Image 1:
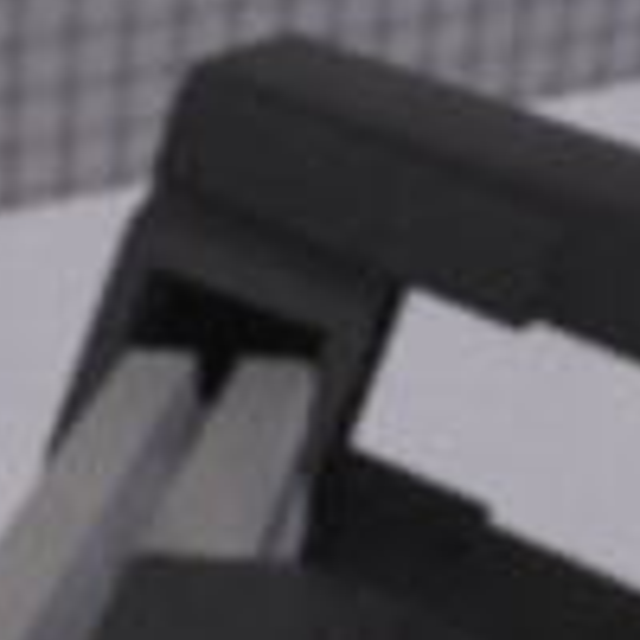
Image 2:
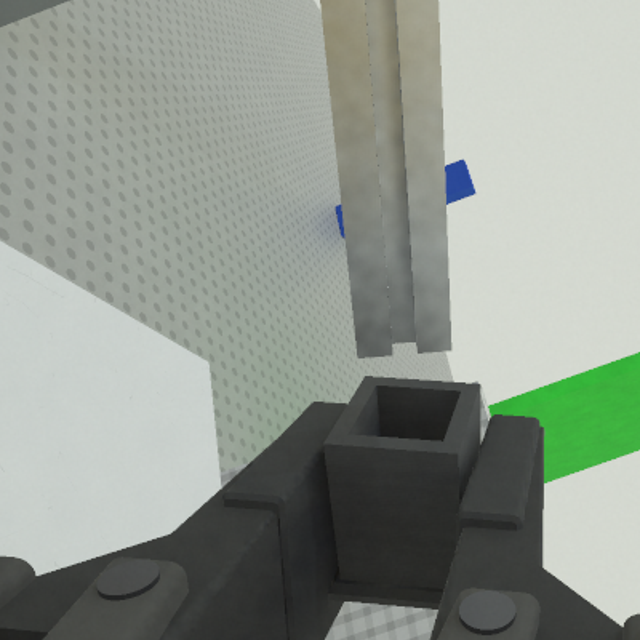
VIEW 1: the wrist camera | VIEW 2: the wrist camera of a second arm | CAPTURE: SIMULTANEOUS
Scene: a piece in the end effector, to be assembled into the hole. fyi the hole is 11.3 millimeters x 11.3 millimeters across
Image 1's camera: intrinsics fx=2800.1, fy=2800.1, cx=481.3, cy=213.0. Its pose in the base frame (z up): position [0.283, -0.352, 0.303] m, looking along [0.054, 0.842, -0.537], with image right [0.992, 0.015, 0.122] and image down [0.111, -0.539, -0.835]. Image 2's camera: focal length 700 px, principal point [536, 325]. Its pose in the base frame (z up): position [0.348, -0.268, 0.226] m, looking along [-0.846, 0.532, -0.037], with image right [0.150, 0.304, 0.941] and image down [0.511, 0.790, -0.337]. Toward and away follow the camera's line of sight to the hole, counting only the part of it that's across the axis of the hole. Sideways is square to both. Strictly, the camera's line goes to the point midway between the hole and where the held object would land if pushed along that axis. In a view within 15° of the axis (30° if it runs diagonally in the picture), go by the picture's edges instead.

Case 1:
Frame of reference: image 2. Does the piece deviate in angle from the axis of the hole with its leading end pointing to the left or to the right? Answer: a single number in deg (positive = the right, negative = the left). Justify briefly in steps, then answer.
Leading end at [403, 334]
30 mm back along its center line: [383, 51]
If it were straight, that would be at [385, 51]
The difference has a component of 2.7 px to the left
At about 10.75 px/mm, that's 2.7 / 10.75 = 0.3 mm
Its rear end leans asin(0.3 / 30) = 1° that way, so its leading end points to the right
So: 1
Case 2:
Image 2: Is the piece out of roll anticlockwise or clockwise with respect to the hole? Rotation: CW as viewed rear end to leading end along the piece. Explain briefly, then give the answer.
Across its leading end, its midline runs from [357, 337] to [447, 330]
Matched to the hole, that would run from [360, 331] to [446, 336]
So it's rolled about 17° anticlockwise
So: anticlockwise
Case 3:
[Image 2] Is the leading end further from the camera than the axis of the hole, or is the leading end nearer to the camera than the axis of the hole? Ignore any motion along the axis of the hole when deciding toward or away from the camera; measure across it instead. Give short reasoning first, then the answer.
Image 2: leading end at [403, 334], hole at [407, 411]
Image 1: leading end at [216, 444], hole at [208, 384]
Let g be the gap along the axis, d the offset away from image 2's camera, and s the offset to the right in image 2
s ≈ 0.0 mm
In image 2 it looks 8.8 mm out along the axis: 0.84 g + 0.54 d = 8.8
In image 1 it looks 2.0 mm across the axis (right is positive): -0.9 d - 0.43 s = 2.0
Solving: g = 11.9 mm, d = -2.2 mm
So: nearer
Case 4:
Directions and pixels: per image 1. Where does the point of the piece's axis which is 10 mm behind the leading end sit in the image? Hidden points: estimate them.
[186, 501]
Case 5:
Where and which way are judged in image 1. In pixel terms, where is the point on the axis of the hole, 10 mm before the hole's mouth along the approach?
[180, 431]
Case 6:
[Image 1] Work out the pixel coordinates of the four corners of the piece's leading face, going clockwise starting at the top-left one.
[129, 350], [310, 363], [302, 537], [123, 523]
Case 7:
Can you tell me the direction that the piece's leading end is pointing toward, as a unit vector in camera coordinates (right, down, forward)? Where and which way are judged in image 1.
[0.06, -0.21, 0.98]
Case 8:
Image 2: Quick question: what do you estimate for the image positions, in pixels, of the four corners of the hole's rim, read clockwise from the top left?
[376, 385], [461, 391], [443, 441], [348, 434]
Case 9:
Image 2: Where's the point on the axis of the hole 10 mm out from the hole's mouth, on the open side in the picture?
[403, 339]
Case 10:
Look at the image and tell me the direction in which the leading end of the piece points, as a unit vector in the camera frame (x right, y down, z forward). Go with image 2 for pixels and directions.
[-0.02, 0.90, 0.44]
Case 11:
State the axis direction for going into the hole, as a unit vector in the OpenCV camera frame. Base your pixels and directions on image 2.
[-0.03, 0.90, 0.43]
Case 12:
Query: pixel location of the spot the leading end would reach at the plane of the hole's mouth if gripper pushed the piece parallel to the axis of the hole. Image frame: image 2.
[408, 421]
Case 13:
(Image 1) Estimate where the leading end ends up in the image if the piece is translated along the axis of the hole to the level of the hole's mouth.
[246, 387]
